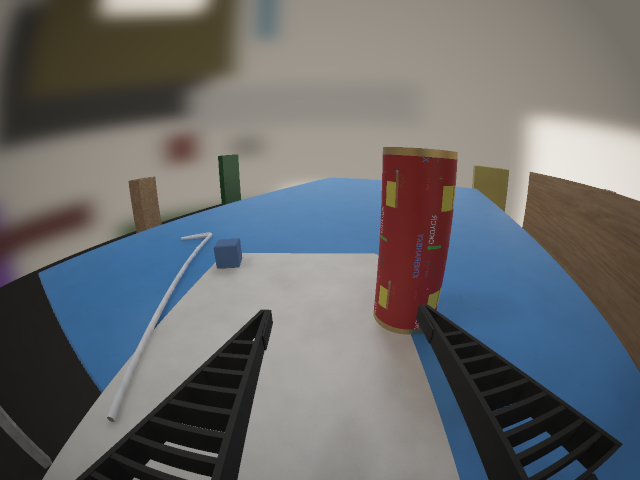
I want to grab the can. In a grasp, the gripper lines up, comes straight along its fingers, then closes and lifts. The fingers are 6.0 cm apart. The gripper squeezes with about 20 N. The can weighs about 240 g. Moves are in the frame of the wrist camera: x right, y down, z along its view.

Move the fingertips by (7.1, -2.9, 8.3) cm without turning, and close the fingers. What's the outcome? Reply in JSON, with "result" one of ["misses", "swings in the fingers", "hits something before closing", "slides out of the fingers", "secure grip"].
{"result": "hits something before closing"}

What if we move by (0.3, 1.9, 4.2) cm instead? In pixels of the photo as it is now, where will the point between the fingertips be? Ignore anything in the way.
(344, 325)

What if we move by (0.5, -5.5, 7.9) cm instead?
(342, 205)

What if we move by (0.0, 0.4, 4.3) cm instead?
(338, 300)

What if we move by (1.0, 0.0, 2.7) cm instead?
(361, 300)

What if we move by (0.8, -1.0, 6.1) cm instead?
(350, 272)

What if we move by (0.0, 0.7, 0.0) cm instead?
(346, 332)

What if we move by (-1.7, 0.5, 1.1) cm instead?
(304, 319)
